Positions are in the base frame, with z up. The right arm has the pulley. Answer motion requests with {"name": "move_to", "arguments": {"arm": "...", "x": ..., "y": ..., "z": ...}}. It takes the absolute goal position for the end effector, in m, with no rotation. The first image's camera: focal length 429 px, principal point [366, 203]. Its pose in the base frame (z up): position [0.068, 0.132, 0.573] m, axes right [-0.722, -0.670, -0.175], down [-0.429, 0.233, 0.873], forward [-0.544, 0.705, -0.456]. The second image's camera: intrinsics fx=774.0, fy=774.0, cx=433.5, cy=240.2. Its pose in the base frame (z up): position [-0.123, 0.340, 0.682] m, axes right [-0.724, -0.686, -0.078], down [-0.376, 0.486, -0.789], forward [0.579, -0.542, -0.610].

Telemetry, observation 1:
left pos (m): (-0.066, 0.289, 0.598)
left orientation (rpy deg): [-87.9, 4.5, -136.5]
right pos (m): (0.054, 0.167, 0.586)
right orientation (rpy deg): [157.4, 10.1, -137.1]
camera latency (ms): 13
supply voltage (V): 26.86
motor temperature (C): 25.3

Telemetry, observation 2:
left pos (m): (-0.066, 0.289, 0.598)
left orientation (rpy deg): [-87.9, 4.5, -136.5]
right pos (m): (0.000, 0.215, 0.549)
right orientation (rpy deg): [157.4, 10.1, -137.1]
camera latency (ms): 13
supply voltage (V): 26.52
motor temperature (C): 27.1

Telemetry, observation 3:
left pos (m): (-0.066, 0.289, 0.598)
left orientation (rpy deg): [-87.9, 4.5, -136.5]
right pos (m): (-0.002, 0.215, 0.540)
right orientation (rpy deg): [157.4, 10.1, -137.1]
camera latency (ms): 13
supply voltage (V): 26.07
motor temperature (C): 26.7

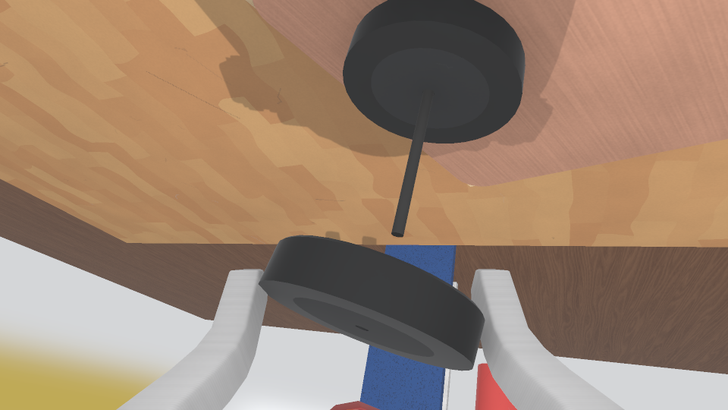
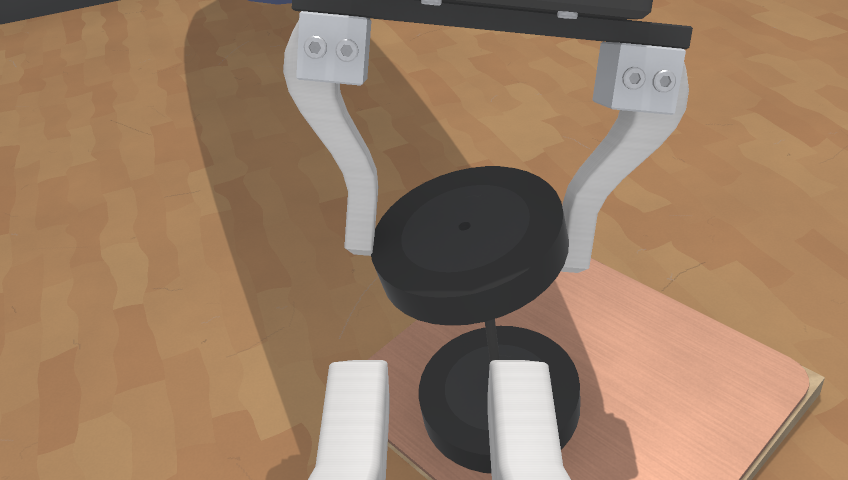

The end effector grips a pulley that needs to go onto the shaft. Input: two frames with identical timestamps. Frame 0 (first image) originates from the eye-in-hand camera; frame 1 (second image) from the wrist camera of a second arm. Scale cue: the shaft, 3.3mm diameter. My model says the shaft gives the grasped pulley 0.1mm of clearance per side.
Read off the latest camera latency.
13 ms

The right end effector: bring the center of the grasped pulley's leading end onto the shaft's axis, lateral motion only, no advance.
{"name": "move_to", "arguments": {"arm": "right", "x": -0.002, "y": 0.212, "z": 0.540}}
